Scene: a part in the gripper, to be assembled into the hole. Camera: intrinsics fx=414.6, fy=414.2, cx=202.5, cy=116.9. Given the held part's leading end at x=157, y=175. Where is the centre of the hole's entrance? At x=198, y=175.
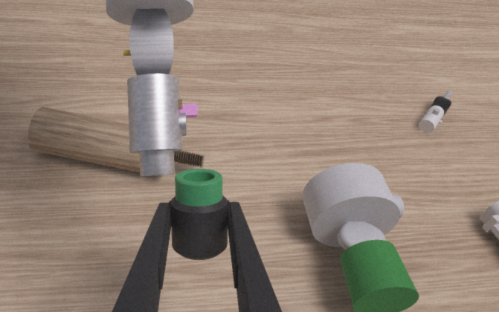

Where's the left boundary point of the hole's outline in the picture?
x=183, y=176
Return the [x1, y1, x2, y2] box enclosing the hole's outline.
[183, 170, 214, 181]
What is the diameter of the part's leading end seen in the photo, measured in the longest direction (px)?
33 px
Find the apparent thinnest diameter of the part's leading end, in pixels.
0 px
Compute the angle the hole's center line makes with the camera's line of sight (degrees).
70.4°
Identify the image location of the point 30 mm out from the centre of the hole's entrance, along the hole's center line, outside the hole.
x=197, y=77
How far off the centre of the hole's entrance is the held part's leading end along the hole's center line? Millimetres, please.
9.4 mm
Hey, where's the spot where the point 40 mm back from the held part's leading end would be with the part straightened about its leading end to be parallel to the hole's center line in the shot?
x=151, y=2
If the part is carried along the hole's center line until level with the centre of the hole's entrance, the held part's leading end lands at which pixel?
x=158, y=211
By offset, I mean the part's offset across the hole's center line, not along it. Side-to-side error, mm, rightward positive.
-11.0 mm
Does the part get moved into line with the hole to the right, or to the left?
right
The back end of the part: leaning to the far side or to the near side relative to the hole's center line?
far side
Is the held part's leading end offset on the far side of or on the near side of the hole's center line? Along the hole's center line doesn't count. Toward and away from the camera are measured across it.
near side
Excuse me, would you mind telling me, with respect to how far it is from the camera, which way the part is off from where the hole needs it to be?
Too near the camera
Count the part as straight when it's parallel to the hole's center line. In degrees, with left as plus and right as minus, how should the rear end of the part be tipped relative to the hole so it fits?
-1.5°
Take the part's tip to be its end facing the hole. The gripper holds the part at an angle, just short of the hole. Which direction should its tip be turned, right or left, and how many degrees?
Left, 1.5 degrees
